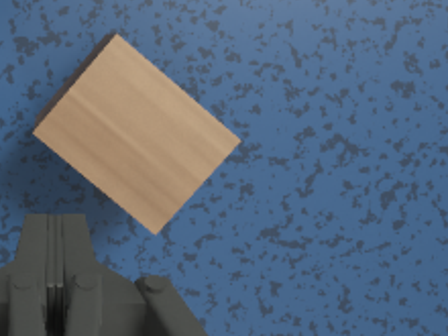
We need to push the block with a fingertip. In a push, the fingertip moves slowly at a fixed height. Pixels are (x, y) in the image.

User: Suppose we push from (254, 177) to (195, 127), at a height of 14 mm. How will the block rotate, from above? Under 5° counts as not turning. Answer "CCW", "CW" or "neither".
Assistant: CCW
